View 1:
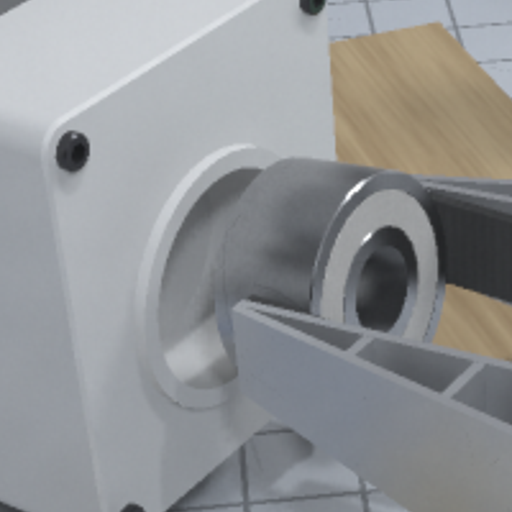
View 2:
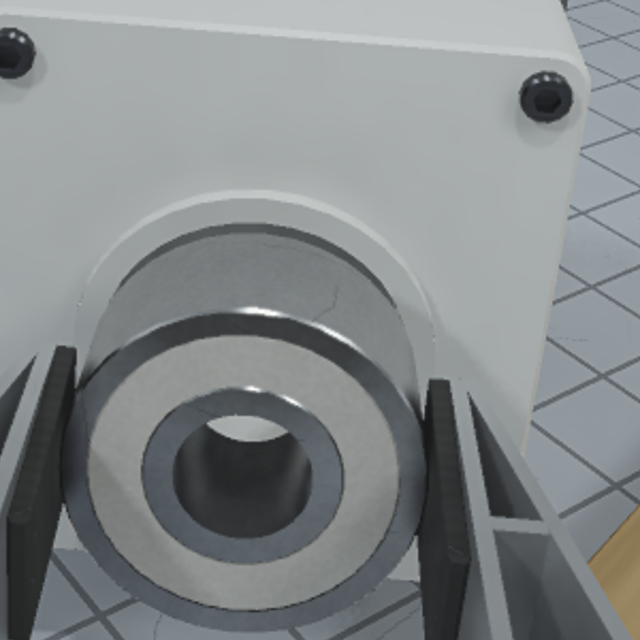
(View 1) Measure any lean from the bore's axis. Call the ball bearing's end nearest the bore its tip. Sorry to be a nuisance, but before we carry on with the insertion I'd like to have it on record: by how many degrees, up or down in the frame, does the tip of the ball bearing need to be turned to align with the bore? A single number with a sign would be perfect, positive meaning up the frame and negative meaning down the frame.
+6°
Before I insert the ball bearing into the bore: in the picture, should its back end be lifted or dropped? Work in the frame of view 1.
Dropped
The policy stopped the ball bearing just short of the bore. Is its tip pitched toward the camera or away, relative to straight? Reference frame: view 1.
Its tip is pitched away from the camera.
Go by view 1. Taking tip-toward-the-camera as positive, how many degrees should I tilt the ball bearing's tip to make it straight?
5 degrees
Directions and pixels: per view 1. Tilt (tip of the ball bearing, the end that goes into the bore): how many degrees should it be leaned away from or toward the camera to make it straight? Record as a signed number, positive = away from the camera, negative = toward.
-5°
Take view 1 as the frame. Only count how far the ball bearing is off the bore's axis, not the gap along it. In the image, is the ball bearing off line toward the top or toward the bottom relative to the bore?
Toward the top
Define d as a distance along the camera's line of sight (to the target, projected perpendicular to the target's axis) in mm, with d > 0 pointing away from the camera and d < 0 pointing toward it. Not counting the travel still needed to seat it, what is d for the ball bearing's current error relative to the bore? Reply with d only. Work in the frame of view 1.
-3.2
